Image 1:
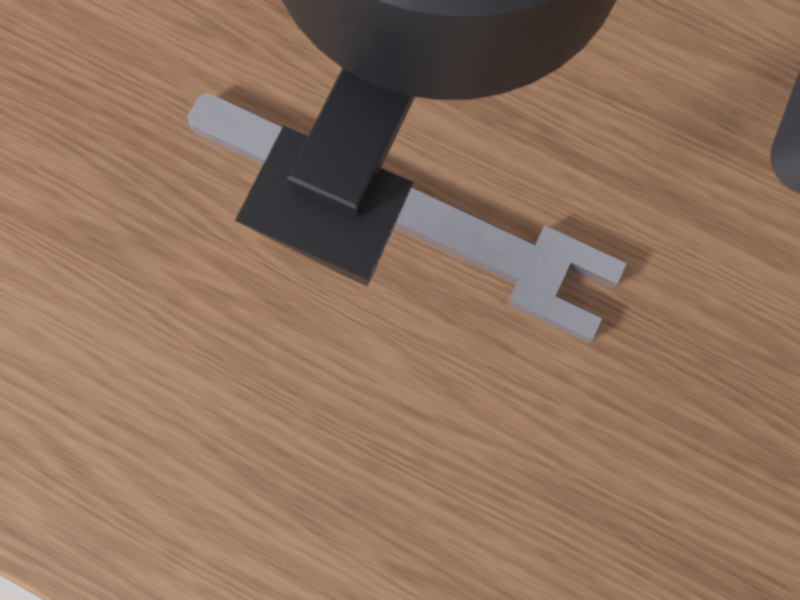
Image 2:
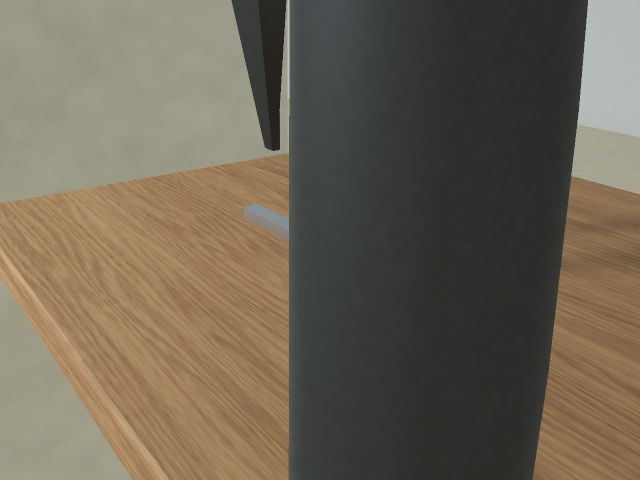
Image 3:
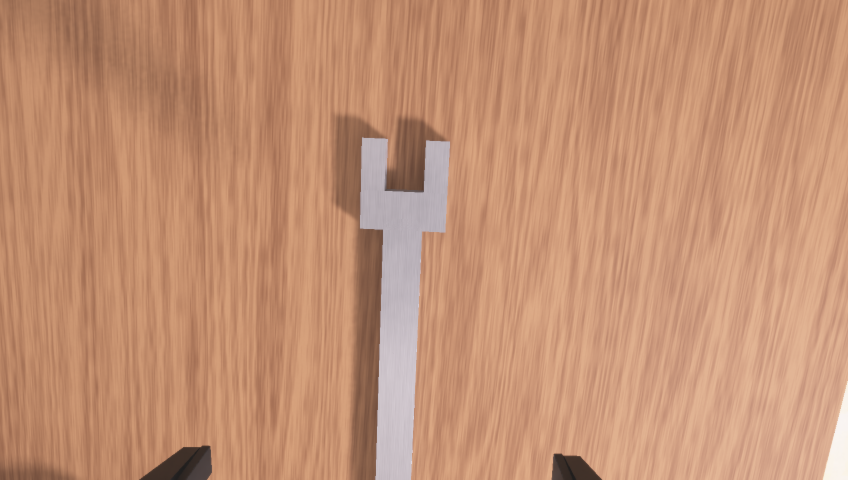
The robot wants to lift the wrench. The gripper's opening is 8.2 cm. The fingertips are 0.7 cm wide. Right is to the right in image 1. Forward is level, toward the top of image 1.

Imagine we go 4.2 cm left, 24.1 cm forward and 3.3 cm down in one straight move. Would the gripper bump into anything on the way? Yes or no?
No
